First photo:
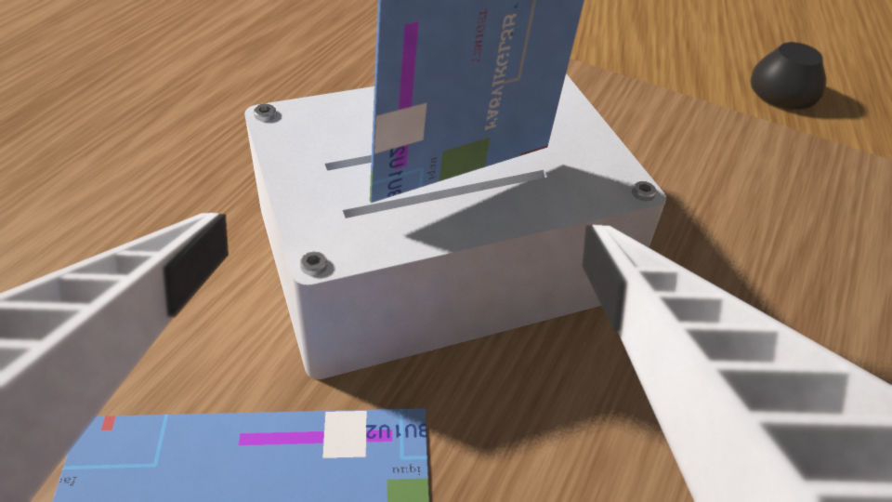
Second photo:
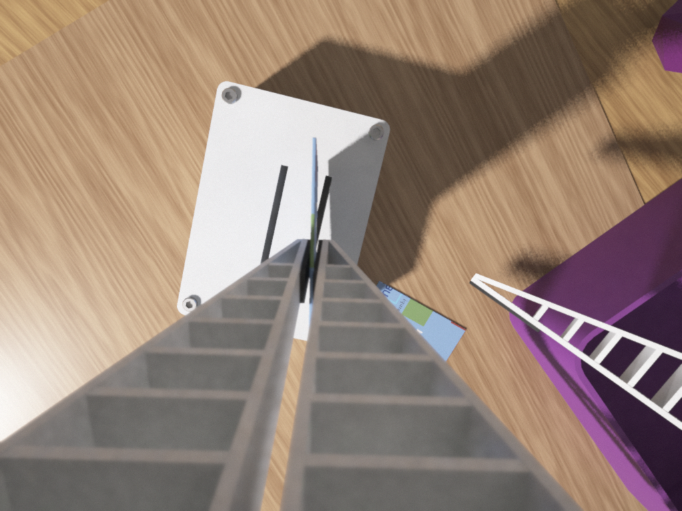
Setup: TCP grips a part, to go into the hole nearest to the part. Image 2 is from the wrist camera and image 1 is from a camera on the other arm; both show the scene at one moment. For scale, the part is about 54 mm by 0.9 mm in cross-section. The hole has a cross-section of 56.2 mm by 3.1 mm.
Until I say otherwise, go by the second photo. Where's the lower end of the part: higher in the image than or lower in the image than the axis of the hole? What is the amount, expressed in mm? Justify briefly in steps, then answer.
Leading end at (315, 233), hole at (314, 240)
Gap along the axis ≈ 5.7 mm
Pushed straight in, it lands at (316, 231)
Its miss has a component of 8.6 px toward the top of the picture
Scale that way ≈ 2.32 px/mm
Offset = 8.6 / 2.32 = 3.7 mm
So: Higher, 3.7 mm

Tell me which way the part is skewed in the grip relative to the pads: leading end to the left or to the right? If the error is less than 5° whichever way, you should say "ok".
ok

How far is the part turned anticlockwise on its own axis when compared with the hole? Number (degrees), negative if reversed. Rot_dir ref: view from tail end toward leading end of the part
+12

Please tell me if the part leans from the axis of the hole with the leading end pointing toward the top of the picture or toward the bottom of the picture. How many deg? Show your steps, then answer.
Leading end at (315, 233)
50 mm back along its center line: (314, 243)
If it were straight, that would be at (312, 252)
The difference has a component of 8.5 px toward the top of the picture
At about 3.21 px/mm, that's 8.5 / 3.21 = 2.6 mm
Its tail end leans asin(2.6 / 50) = 3° that way, so its leading end points toward the bottom of the picture
So: Down, 3°
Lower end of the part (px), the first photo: (463, 173)
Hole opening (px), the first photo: (448, 192)
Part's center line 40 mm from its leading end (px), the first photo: (485, 31)
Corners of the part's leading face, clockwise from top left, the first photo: (374, 199), (541, 147), (543, 149), (376, 202)
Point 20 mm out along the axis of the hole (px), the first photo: (453, 131)
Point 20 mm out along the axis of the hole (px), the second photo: (313, 247)
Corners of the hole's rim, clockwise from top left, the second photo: (325, 175), (332, 176), (303, 303), (296, 301)
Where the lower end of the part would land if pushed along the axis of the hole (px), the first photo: (462, 189)

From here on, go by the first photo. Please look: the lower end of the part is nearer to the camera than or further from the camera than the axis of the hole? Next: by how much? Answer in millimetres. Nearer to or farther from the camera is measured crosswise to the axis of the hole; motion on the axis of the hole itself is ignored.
Further, 1.7 mm

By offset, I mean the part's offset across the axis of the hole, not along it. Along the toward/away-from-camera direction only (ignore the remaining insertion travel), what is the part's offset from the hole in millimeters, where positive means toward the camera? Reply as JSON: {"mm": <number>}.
{"mm": -1.7}
